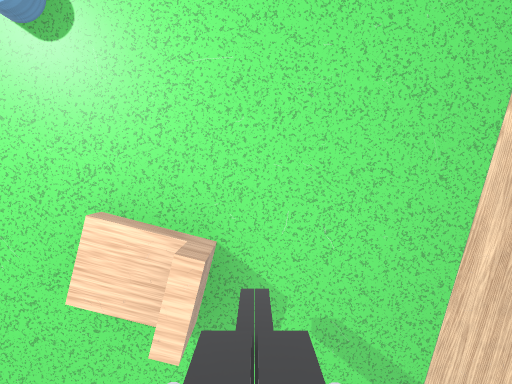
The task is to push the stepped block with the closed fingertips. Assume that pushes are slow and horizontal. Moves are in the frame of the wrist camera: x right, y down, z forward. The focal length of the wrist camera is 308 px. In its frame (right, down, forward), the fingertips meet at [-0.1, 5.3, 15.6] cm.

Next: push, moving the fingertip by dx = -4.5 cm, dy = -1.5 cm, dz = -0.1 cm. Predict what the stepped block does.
It slides, and turns counterclockwise by about 20° (seen from above).
